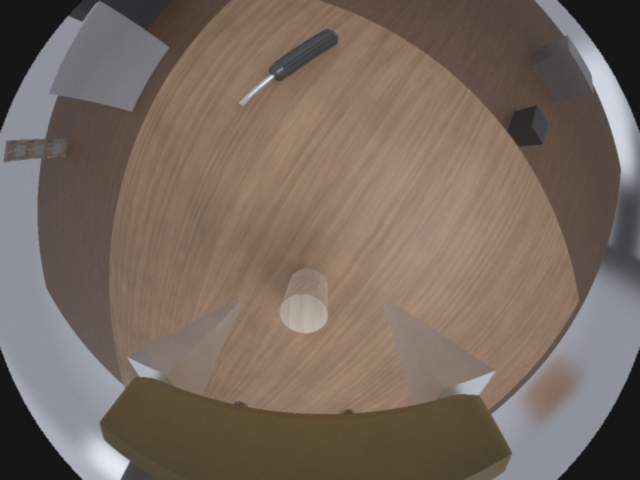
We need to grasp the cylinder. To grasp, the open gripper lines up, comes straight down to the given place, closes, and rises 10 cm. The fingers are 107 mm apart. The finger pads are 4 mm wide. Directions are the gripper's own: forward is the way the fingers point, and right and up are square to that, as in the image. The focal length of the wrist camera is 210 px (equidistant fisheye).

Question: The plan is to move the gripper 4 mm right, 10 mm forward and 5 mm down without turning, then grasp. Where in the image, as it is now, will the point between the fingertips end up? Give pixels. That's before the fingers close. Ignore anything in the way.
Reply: [317, 304]

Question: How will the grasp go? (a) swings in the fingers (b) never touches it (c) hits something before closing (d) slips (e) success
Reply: b
